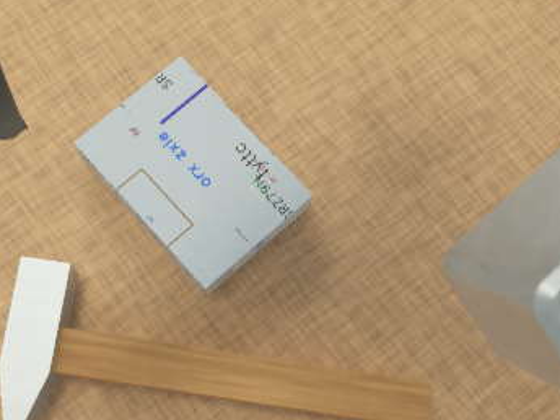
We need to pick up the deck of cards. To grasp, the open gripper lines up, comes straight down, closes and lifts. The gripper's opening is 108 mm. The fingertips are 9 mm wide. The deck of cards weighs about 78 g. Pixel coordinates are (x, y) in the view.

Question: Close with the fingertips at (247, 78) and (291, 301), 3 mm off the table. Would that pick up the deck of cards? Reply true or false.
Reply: false
